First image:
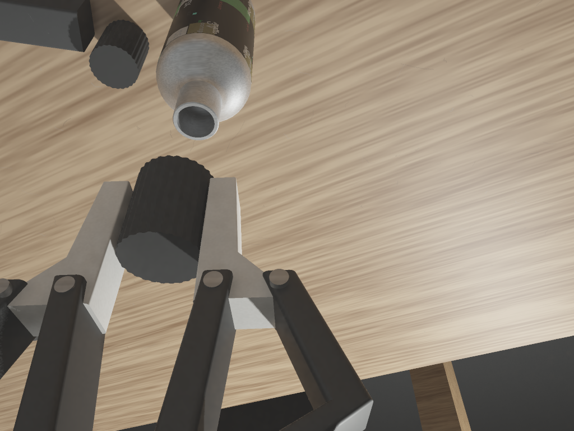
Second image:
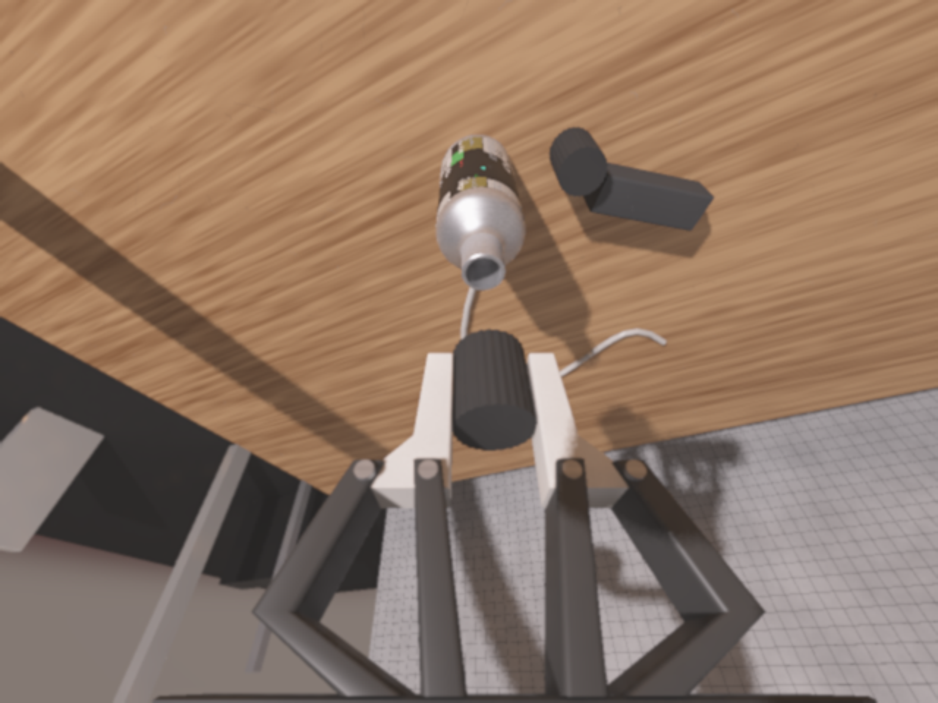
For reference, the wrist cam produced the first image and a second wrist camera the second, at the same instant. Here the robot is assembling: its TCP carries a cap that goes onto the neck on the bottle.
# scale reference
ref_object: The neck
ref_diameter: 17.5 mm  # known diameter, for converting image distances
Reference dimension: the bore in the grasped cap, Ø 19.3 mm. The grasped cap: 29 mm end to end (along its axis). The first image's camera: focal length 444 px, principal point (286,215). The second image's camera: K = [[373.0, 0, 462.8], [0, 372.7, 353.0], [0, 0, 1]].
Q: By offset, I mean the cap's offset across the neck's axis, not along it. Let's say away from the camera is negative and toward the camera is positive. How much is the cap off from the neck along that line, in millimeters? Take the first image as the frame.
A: +4.2 mm
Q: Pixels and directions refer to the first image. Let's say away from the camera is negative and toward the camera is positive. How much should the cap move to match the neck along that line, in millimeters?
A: -4.2 mm
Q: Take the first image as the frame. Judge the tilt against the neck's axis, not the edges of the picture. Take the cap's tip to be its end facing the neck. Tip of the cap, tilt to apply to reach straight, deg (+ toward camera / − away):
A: -2°
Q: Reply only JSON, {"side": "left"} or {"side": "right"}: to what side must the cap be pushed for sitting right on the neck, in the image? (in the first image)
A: {"side": "right"}
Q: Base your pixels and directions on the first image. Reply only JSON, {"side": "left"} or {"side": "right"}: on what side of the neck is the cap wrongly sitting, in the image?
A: {"side": "left"}
